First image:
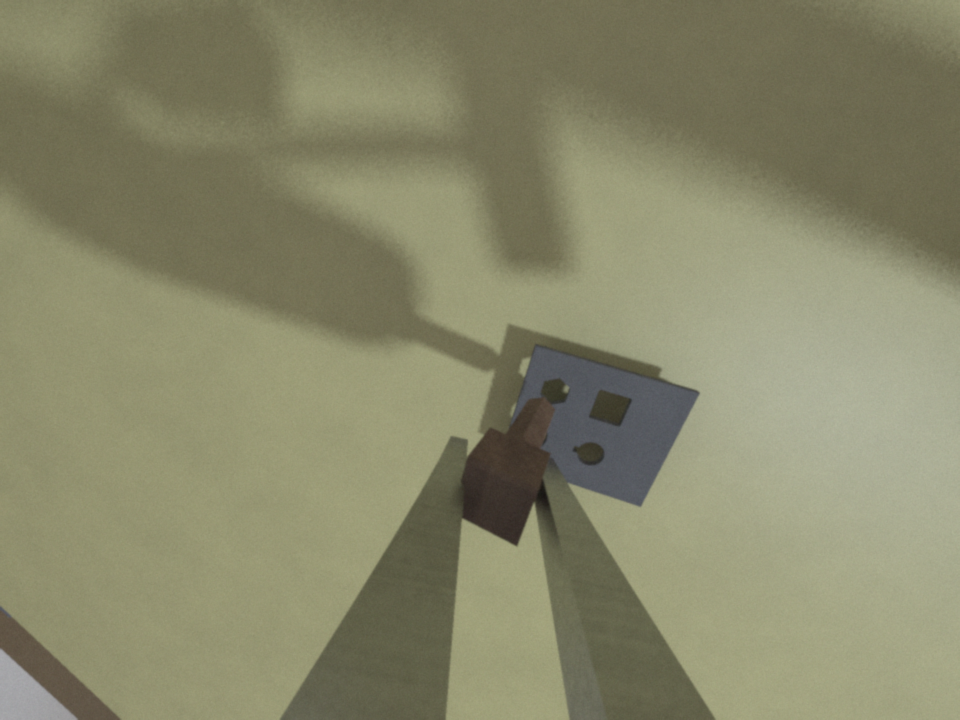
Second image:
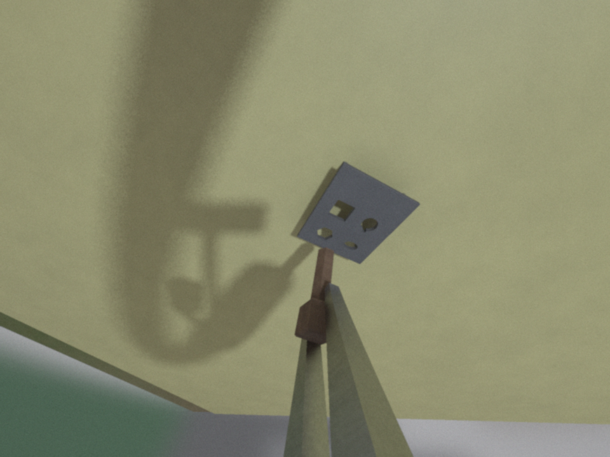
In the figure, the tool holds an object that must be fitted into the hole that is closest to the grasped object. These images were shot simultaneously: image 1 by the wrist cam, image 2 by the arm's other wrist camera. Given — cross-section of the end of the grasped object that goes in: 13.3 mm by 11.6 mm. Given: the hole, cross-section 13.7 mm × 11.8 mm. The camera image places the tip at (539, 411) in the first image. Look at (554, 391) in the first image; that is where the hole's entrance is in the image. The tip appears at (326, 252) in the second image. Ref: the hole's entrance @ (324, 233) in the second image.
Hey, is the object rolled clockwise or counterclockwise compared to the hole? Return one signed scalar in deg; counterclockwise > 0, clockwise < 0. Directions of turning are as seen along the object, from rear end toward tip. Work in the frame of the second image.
0

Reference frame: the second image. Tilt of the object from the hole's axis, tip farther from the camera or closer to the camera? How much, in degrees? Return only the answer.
9° closer

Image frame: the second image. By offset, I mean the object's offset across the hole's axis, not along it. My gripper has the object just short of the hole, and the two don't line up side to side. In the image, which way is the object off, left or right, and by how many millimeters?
Right, 1.6 mm

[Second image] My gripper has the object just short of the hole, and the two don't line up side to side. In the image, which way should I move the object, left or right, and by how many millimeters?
Left, 1.6 mm

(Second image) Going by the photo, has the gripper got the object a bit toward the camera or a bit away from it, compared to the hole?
A bit away from the camera, 6.9 mm.

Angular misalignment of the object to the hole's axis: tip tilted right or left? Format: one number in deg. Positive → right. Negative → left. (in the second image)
5
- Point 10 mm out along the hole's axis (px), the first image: (555, 400)
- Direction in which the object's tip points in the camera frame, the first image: [0.36, -0.24, 0.90]
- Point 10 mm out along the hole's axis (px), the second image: (324, 242)
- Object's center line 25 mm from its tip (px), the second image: (322, 282)
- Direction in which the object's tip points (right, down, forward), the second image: [0.17, -0.72, 0.67]
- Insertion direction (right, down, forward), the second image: [0.10, -0.61, 0.79]
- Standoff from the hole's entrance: 14.2 mm
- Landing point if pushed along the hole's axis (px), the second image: (326, 240)
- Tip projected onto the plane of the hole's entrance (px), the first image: (540, 397)
